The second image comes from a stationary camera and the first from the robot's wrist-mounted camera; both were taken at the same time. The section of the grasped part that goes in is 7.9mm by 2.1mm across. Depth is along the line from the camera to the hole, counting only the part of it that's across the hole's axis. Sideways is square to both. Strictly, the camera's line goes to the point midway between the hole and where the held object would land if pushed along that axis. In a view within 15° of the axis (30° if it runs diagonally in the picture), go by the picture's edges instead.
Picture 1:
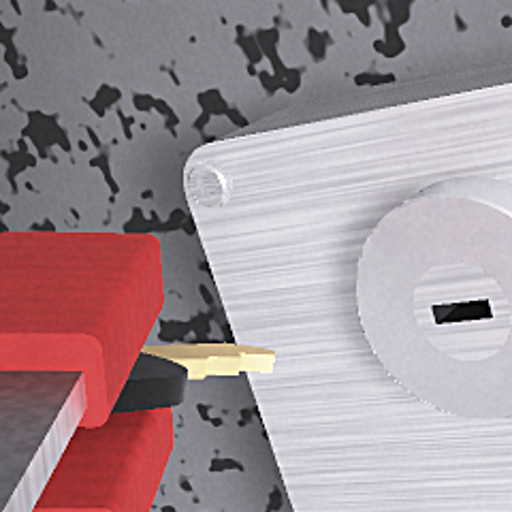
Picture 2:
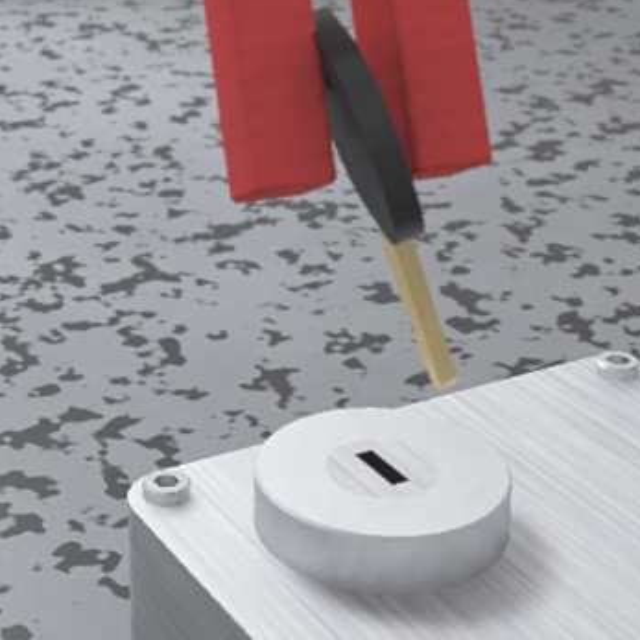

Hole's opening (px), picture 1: [461, 311]
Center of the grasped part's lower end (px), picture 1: [265, 357]
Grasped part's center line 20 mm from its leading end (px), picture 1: [152, 363]
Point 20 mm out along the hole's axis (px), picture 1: [392, 374]
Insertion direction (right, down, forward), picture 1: [0.37, -0.41, 0.83]
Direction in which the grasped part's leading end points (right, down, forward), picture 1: [0.44, -0.05, 0.90]
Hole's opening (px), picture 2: [381, 467]
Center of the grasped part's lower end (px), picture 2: [443, 381]
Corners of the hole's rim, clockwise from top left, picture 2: [354, 454], [371, 449], [410, 480], [392, 486]
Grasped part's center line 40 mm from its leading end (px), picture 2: [342, 76]
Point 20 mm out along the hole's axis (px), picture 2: [388, 321]
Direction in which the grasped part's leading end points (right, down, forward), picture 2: [0.35, 0.81, 0.48]
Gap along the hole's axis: 20.5 mm
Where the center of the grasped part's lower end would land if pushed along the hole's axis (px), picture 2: [434, 541]
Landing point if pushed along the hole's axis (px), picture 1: [346, 296]
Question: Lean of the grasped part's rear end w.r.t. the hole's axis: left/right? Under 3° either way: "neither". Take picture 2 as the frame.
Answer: Left
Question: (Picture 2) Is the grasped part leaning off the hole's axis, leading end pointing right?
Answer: Yes
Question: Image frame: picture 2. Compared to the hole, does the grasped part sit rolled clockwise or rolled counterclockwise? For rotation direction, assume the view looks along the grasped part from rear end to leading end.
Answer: Clockwise
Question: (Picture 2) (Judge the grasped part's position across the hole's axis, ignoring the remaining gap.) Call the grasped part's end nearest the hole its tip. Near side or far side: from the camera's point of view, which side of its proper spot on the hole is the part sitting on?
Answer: Near side
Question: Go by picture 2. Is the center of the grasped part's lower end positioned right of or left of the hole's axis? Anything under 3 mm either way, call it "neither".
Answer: Right
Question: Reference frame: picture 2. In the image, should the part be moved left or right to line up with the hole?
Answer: Left
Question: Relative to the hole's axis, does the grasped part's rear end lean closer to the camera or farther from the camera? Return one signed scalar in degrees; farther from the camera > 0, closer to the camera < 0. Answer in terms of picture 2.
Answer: -13
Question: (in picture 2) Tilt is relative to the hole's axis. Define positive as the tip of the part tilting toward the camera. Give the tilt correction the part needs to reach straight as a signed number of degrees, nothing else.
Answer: 13
